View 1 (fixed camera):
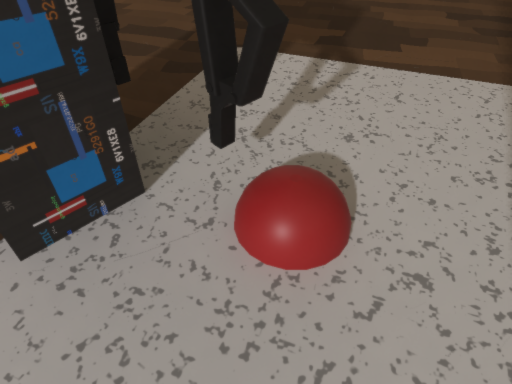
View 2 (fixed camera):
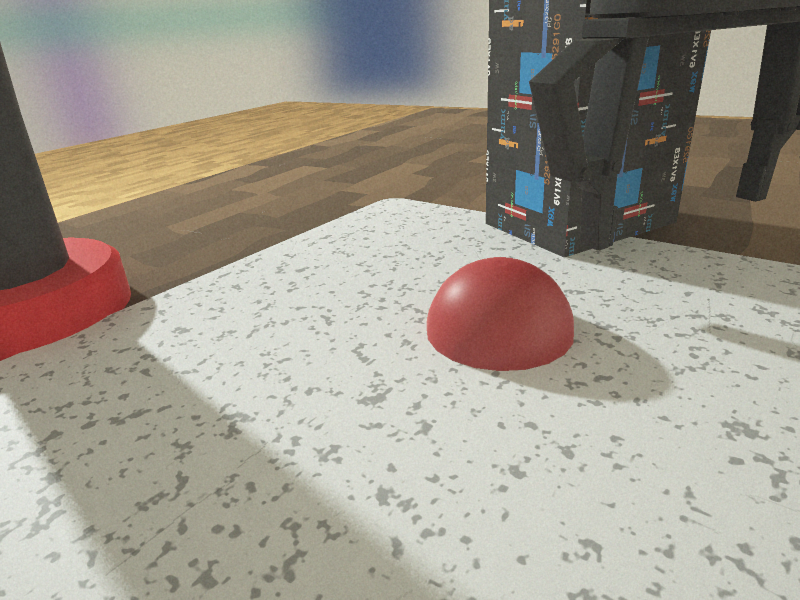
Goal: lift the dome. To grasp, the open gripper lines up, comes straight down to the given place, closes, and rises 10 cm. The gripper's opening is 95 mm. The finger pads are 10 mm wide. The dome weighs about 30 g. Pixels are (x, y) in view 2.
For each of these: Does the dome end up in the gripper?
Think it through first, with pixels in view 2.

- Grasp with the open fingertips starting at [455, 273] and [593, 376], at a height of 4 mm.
Way in: clear.
The fingers overlap it by 25 mm from their tips.
Width at the pads: 55 mm
Once gripped, the pads press on it about 15° from head-on.
Weight: about 30 g
Center of mass: [499, 305], 7 mm horizontally from the middle of where it's gripped
The pads can hold that.
Answer: Yes.
